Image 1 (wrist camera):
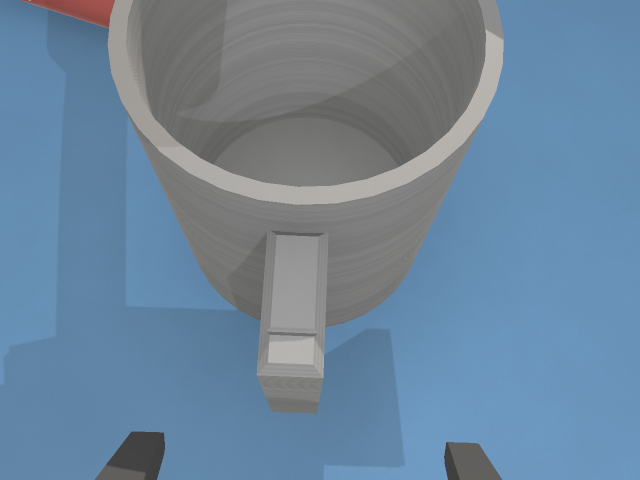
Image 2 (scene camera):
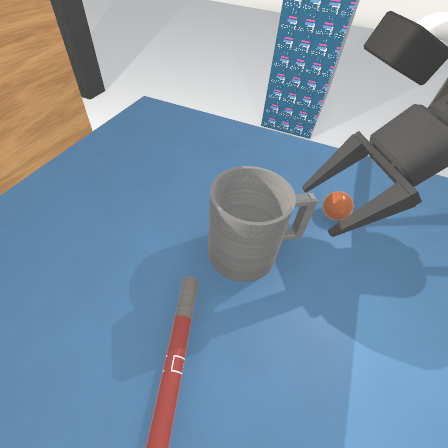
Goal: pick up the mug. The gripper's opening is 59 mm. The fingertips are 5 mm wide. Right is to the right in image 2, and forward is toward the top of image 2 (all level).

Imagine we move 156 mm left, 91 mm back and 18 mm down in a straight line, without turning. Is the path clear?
No
